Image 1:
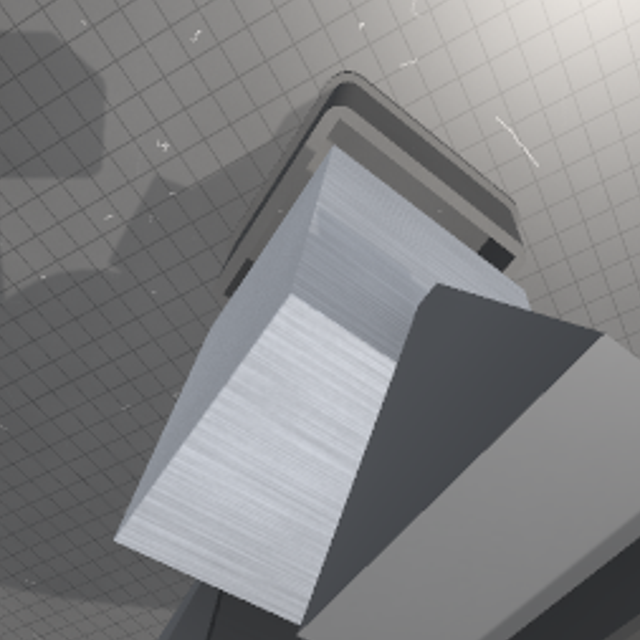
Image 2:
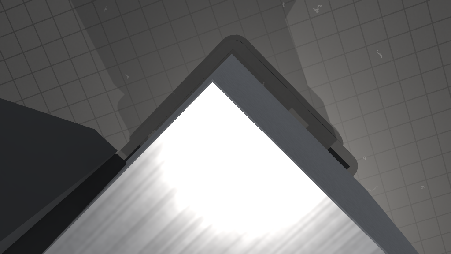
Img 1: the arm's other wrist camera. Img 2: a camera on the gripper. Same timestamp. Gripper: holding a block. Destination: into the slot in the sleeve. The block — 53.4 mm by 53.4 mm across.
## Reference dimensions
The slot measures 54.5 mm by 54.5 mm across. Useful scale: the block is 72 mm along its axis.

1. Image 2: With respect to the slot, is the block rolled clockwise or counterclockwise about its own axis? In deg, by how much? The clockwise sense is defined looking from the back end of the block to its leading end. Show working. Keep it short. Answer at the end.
Across its leading end, its midline runs from (164, 122) to (296, 248)
Matched to the slot, that would run from (164, 122) to (296, 248)
So it's rolled about 0°
=> 0 degrees
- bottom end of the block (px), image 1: (365, 309)
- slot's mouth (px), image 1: (368, 275)
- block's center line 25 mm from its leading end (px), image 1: (360, 362)
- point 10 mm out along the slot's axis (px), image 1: (366, 292)
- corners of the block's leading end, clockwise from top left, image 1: (333, 144), (524, 289), (389, 437), (210, 329)
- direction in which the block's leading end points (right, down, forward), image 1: [-0.03, -0.59, 0.81]
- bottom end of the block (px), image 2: (232, 187)
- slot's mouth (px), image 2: (233, 165)
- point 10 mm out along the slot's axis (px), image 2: (232, 175)
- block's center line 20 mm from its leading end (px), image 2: (229, 216)
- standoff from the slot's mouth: 20.1 mm
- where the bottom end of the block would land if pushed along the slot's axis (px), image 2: (233, 166)
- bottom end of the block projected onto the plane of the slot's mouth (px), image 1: (368, 275)
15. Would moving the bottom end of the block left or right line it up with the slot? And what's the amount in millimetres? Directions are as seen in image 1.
0.2 mm left
